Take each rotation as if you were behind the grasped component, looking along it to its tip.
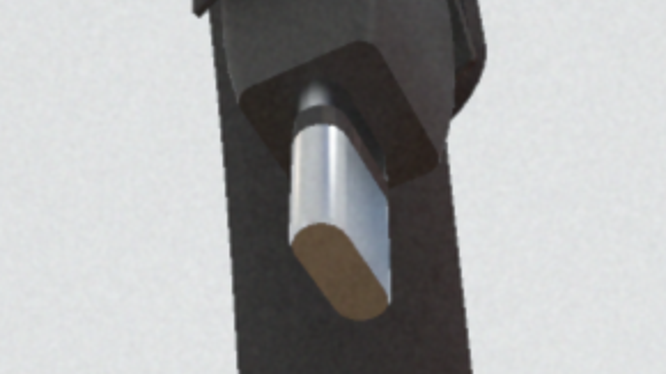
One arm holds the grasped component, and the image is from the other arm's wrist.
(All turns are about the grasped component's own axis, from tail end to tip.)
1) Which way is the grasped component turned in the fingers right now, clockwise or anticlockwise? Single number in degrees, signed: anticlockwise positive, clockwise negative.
+19

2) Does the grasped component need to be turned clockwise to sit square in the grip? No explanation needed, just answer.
Yes
